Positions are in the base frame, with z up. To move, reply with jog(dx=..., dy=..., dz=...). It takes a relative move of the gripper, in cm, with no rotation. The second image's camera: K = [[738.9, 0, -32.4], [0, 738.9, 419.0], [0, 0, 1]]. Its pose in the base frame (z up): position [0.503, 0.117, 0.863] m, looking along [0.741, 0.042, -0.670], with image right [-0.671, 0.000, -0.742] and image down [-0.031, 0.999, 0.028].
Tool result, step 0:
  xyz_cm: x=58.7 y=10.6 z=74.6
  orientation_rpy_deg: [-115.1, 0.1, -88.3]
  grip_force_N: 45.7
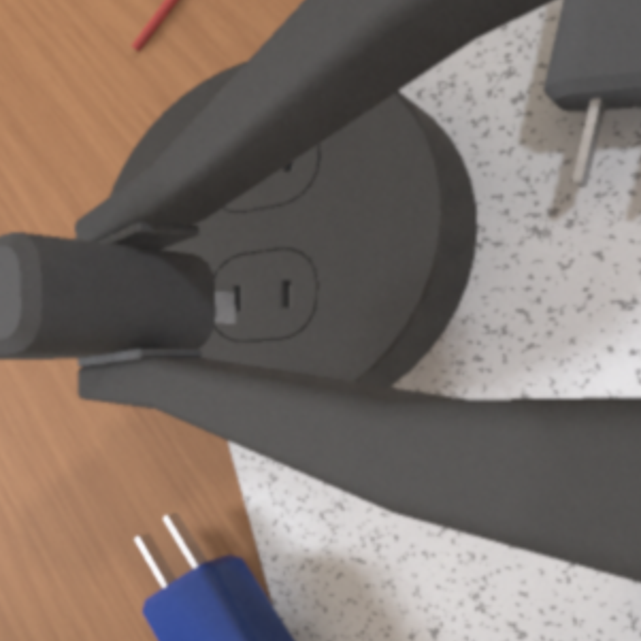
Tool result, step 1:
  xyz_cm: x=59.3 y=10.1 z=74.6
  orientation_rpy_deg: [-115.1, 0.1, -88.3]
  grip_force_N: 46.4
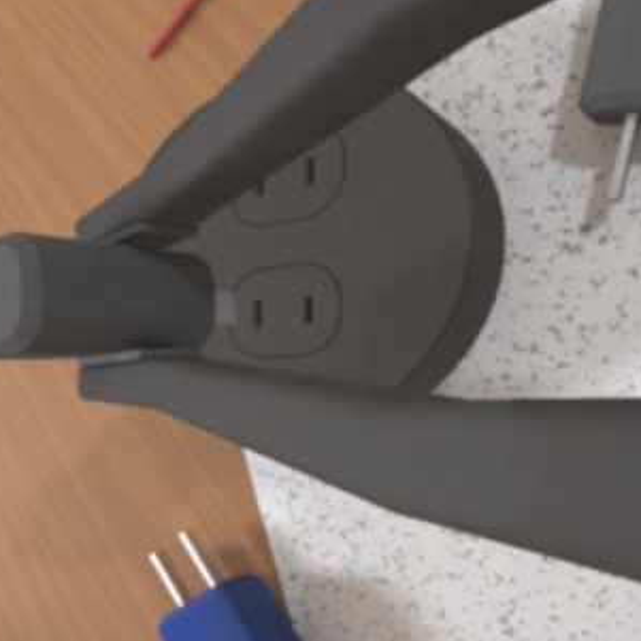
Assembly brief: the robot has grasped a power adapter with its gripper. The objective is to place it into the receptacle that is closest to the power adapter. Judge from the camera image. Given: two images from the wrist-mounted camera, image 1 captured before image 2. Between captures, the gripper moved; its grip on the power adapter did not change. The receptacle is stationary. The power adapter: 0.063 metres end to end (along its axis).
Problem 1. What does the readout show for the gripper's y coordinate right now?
10.1 cm
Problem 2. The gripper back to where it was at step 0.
jog(dx=-0.6, dy=0.5, dz=0.0)
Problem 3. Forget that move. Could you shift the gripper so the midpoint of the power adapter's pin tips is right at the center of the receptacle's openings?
jog(dx=0.0, dy=-0.3, dz=-3.5)
